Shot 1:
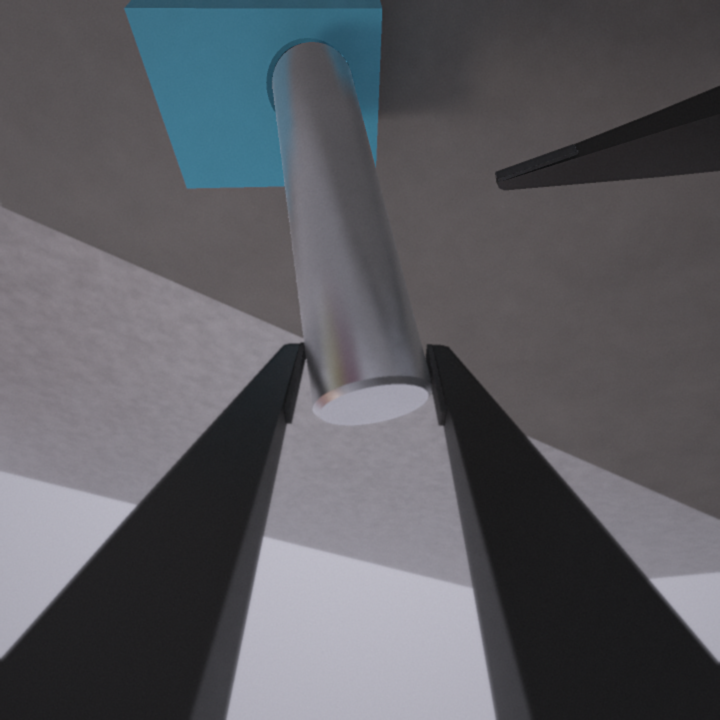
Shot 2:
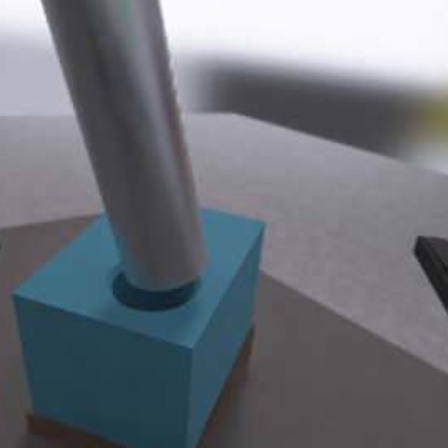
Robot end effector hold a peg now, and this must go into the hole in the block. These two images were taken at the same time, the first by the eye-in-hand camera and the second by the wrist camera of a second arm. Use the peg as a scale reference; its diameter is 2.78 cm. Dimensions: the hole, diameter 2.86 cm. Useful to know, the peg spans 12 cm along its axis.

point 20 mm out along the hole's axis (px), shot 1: (310, 115)
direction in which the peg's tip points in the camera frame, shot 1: [-0.17, -0.89, 0.43]
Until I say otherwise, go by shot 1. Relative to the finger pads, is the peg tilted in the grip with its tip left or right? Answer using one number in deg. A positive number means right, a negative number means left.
-10
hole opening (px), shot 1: (311, 90)
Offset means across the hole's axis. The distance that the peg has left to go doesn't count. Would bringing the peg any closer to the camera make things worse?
Yes
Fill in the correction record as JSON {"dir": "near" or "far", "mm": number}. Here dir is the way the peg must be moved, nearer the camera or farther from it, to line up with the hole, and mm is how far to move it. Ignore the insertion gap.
{"dir": "far", "mm": 5.4}
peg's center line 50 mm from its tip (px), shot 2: (131, 121)
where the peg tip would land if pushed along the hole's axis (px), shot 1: (312, 74)
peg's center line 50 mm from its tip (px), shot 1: (332, 186)
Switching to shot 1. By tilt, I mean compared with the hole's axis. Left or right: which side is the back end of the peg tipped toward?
Right
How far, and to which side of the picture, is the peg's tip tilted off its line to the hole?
7° to the left
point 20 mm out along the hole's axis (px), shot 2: (153, 230)
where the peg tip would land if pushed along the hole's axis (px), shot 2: (166, 286)
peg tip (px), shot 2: (167, 266)
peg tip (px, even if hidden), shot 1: (312, 83)
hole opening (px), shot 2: (153, 280)
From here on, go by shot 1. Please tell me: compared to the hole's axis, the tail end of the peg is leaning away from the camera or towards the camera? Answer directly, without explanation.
away
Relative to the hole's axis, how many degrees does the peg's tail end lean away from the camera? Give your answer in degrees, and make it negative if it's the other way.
10
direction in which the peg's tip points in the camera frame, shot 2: [0.15, 0.81, 0.57]
